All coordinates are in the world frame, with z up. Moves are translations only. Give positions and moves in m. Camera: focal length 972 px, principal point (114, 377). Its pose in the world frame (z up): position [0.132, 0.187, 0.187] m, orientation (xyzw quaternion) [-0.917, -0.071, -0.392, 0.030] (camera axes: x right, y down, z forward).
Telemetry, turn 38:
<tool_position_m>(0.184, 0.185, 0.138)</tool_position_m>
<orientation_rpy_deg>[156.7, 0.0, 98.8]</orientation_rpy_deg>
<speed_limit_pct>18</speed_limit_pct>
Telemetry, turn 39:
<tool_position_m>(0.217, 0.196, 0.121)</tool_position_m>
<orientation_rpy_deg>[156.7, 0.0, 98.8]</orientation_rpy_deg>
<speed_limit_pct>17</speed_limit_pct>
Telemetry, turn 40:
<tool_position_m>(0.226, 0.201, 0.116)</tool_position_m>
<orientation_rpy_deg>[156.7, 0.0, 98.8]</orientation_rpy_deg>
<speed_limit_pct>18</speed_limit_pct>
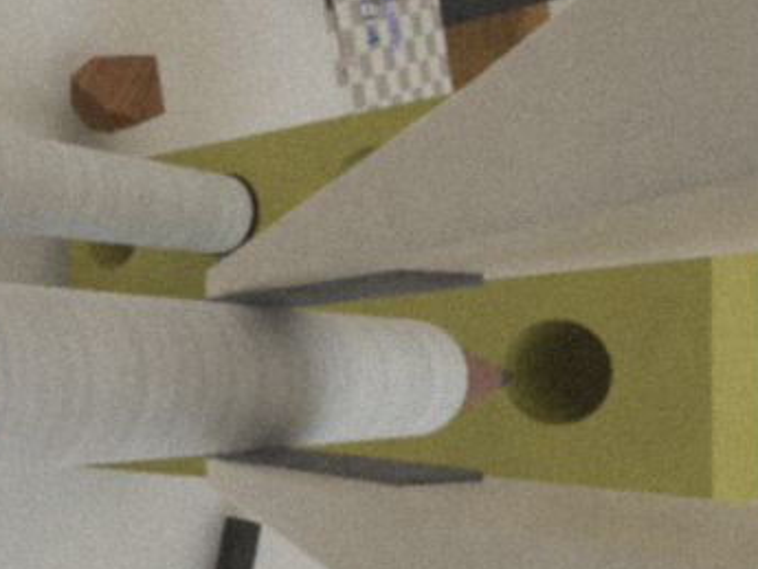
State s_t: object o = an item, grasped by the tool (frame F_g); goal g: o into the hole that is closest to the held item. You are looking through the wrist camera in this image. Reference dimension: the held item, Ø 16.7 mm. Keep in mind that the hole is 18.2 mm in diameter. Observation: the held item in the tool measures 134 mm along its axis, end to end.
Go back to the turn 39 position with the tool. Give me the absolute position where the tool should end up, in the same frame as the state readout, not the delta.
(0.217, 0.196, 0.121)
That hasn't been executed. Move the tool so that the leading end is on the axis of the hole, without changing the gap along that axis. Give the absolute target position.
(0.226, 0.202, 0.123)
